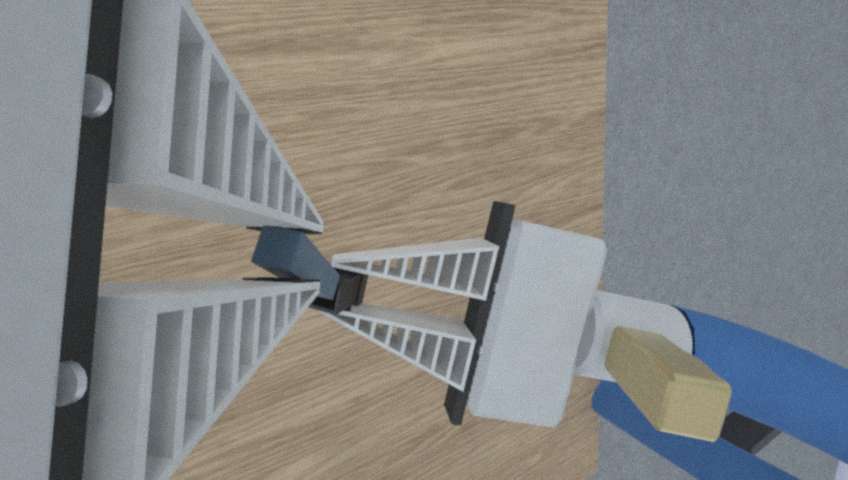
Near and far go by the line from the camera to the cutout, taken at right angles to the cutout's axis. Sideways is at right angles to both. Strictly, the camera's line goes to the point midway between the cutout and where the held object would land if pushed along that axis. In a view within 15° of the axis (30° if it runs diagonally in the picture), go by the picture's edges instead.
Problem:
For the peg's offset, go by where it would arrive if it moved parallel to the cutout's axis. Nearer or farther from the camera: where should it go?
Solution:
farther
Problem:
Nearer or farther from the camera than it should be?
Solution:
nearer
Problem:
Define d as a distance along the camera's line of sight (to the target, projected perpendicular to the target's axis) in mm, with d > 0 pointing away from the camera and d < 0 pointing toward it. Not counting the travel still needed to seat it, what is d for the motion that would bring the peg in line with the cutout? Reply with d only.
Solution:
7.6
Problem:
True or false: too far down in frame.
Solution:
False
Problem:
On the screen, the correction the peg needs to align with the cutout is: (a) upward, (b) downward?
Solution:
(b) downward
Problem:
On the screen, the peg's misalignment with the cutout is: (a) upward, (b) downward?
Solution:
(a) upward
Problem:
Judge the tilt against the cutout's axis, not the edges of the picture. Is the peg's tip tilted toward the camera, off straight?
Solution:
No.
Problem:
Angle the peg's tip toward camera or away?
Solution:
toward
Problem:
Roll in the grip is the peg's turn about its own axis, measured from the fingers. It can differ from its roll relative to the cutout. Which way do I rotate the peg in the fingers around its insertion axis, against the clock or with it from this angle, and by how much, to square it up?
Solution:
Against the clock, 11.6°
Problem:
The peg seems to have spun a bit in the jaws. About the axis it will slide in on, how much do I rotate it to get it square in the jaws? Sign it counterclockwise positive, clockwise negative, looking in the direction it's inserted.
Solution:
11.6°
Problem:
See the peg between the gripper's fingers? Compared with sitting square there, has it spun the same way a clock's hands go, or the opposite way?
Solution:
It has spun the same way as a clock's hands, by 11.6°.
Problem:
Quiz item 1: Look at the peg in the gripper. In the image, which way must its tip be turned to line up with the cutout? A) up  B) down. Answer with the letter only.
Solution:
A
